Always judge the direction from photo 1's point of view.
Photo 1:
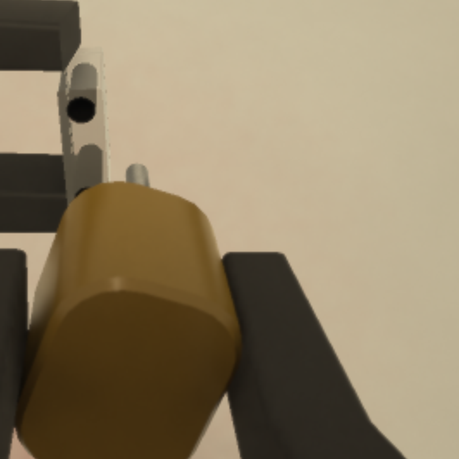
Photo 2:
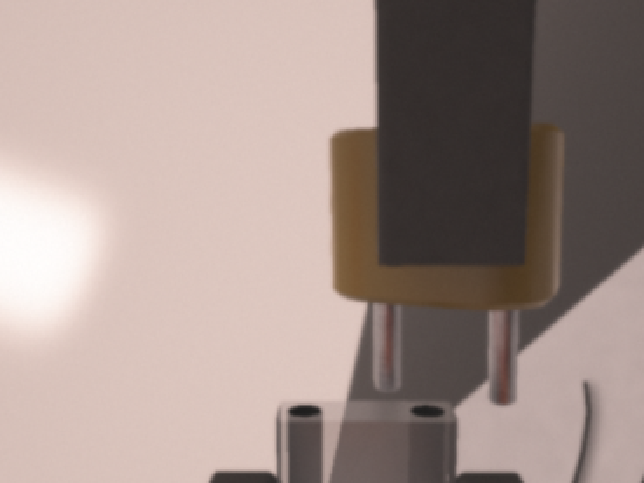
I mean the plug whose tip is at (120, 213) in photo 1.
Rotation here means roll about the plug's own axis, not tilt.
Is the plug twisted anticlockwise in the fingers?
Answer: no
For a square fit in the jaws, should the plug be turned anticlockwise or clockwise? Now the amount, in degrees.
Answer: 18° anticlockwise
